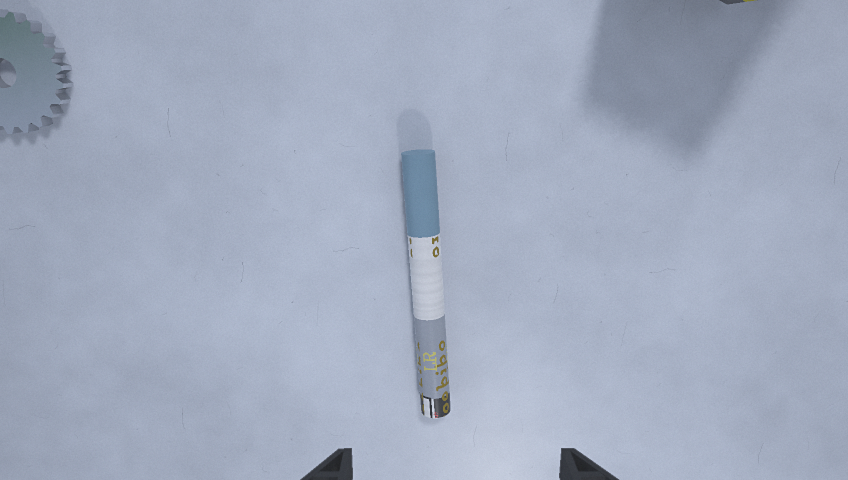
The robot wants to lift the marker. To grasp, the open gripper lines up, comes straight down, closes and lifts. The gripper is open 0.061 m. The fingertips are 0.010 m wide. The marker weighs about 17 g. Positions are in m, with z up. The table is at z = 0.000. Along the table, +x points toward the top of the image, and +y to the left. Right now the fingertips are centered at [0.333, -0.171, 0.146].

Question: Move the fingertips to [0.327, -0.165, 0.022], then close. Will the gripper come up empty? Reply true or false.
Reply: true

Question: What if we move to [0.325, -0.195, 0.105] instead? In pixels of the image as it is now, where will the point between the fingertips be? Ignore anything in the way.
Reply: [514, 407]

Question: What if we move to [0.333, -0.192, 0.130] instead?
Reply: [518, 428]
